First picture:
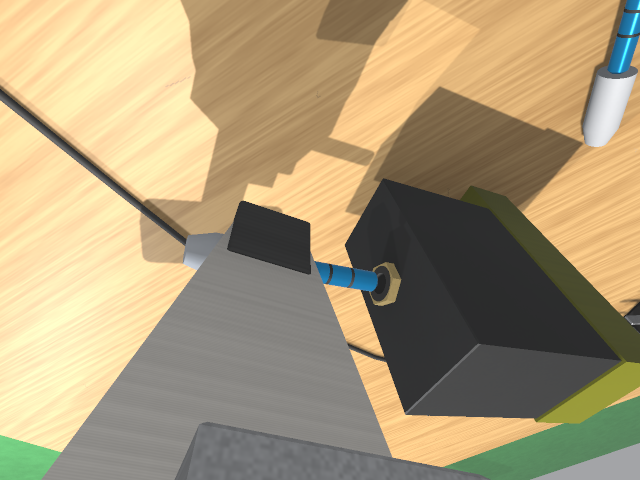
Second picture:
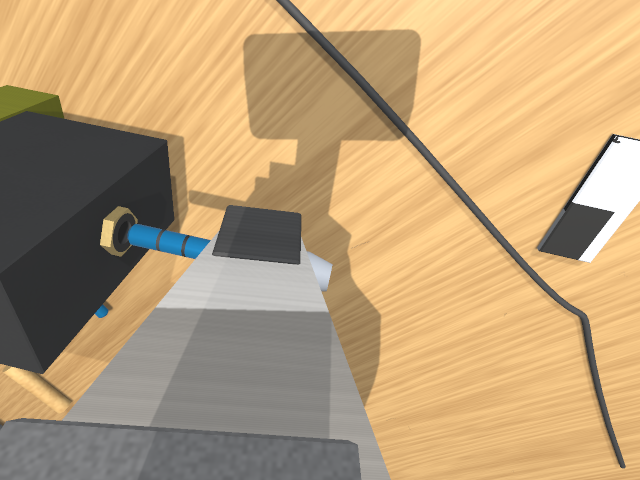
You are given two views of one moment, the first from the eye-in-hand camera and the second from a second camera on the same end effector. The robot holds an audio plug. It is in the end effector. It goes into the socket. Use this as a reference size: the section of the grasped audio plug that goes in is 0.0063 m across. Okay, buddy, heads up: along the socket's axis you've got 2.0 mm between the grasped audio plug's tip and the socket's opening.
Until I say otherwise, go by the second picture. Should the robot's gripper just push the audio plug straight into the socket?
Yes. It's lined up and straight, so slide it straight in.
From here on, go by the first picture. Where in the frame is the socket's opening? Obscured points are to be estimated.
x=379, y=283
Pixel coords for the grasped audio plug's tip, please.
x=374, y=282
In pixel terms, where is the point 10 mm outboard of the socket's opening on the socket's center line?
x=352, y=278
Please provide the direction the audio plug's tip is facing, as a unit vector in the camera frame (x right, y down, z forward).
[0.92, 0.18, 0.36]
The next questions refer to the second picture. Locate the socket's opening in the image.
x=124, y=232
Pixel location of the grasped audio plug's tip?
x=131, y=233
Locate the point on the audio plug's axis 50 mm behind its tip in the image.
x=299, y=271
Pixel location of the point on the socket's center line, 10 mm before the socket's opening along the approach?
x=157, y=240
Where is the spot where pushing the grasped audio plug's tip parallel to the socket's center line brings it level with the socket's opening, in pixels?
x=125, y=232
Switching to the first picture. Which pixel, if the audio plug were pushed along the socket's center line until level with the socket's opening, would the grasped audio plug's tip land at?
x=379, y=282
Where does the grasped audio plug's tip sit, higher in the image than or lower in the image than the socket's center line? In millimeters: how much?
higher, 0.2 mm
